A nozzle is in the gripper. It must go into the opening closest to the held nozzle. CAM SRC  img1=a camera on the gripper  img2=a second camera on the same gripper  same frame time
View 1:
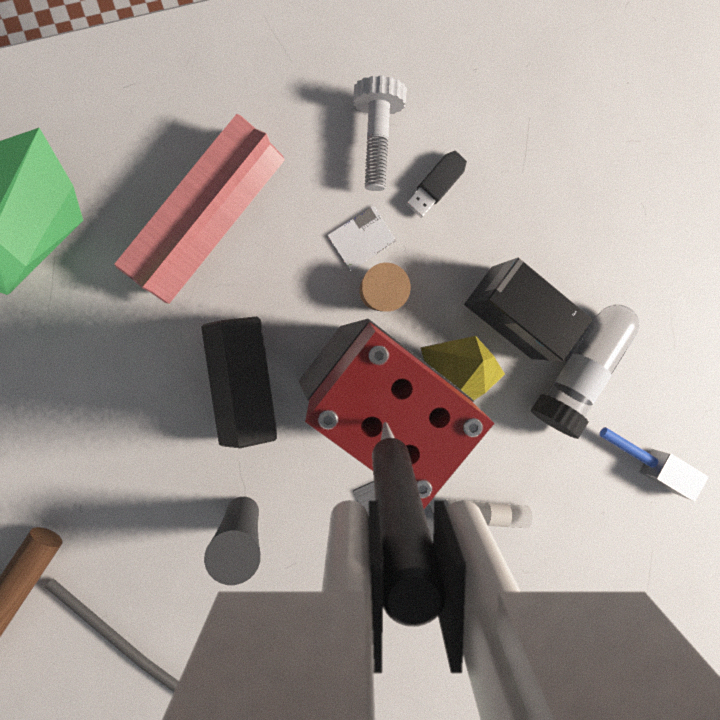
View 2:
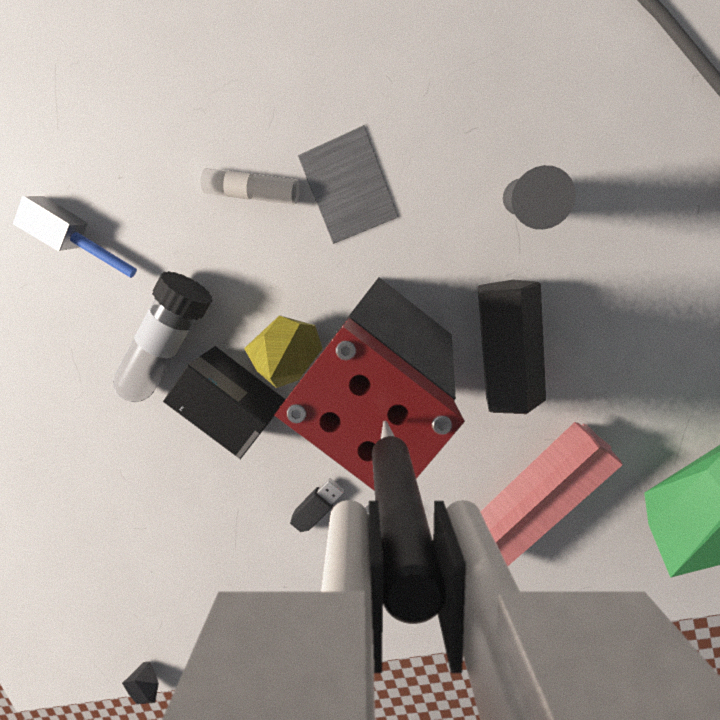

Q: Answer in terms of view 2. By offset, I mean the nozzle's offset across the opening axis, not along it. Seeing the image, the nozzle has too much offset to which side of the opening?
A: The left

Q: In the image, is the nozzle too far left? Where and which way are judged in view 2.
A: Yes

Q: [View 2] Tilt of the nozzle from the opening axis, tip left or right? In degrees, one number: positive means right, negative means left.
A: -3

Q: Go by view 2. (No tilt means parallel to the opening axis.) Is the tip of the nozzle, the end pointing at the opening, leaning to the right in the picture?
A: No

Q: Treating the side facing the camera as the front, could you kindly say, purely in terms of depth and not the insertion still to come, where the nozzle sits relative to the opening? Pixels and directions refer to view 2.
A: Behind it

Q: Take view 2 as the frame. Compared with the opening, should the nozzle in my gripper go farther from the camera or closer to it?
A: It should go closer to the camera.

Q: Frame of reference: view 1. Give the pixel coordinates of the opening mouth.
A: (371, 426)

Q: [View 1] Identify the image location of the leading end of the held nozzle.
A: (385, 423)

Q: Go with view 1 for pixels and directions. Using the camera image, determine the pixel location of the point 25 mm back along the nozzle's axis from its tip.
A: (389, 448)

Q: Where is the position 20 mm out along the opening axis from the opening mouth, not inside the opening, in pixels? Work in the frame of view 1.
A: (376, 445)

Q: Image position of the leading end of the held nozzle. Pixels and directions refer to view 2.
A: (385, 422)

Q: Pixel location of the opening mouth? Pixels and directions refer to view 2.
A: (398, 414)

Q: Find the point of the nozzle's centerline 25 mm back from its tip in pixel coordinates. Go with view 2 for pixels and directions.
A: (389, 446)

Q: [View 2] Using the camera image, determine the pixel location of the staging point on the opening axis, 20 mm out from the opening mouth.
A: (399, 432)

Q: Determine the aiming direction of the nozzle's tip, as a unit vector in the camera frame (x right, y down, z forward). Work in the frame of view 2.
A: [0.00, -0.16, 0.99]

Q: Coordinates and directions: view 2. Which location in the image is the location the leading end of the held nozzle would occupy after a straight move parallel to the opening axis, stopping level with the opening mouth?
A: (385, 420)

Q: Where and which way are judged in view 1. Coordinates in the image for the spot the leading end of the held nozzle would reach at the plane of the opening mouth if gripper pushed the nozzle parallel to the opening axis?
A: (384, 421)
